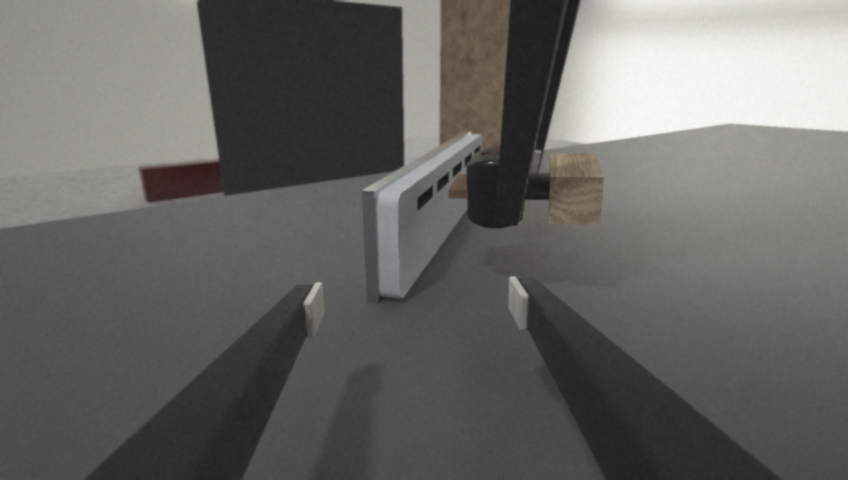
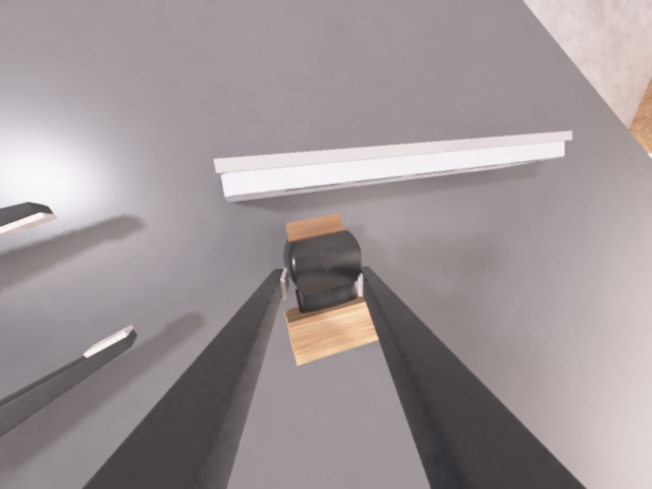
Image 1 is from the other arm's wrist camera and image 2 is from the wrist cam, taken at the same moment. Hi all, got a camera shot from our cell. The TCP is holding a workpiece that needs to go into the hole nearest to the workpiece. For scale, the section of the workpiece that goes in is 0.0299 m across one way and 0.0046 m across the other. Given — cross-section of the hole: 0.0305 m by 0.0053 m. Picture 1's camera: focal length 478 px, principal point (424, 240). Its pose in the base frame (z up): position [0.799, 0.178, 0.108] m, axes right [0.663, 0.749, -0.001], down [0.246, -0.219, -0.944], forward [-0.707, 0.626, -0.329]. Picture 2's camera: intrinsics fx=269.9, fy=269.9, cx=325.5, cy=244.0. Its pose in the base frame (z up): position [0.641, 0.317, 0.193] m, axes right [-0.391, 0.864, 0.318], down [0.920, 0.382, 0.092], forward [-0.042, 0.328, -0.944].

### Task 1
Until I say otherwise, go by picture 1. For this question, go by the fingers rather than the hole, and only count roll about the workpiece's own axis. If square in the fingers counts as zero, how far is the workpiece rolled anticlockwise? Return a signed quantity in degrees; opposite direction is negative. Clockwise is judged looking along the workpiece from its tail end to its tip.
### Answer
-13

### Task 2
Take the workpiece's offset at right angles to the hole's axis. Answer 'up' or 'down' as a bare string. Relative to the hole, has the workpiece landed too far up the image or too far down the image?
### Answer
up

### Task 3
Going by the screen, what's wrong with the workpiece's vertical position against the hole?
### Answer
It's high

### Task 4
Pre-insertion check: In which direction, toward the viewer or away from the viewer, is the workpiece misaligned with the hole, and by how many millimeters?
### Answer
Toward the viewer, 7.5 mm

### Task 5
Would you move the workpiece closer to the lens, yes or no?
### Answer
No

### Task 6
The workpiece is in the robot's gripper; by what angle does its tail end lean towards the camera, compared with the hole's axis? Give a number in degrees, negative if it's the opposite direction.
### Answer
-1

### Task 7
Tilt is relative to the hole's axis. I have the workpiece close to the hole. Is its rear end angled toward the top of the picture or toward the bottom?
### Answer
Top

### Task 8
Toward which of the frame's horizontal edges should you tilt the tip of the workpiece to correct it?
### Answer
Toward the top edge

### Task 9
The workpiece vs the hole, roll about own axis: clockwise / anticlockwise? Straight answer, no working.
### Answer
Anticlockwise
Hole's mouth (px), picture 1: (425, 197)
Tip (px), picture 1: (453, 185)
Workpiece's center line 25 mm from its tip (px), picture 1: (501, 185)
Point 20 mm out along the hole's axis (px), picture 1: (461, 199)
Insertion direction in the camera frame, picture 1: [-0.96, -0.09, 0.25]
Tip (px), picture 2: (312, 218)
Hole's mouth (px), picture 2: (313, 187)
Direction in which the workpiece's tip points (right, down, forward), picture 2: [-0.18, -0.98, -0.11]
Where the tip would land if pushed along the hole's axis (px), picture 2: (307, 186)
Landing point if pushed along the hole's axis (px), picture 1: (422, 183)

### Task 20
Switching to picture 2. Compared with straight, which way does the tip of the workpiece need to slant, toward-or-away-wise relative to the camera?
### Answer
Toward the camera

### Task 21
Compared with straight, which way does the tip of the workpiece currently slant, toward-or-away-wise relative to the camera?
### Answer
Away from the camera
